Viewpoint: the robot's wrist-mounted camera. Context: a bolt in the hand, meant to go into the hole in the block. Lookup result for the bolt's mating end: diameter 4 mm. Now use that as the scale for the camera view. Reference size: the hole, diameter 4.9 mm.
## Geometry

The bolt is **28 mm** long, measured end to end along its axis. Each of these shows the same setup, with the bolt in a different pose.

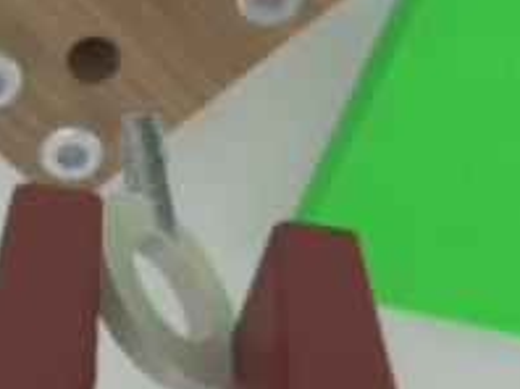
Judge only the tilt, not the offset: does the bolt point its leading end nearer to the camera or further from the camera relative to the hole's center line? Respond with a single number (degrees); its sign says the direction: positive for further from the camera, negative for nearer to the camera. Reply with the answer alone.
-11
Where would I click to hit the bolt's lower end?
(140, 127)

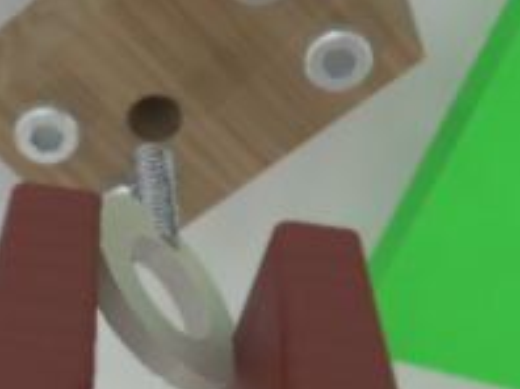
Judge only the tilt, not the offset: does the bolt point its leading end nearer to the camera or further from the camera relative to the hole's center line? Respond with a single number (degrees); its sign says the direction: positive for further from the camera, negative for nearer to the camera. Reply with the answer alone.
0
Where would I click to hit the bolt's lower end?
(150, 162)
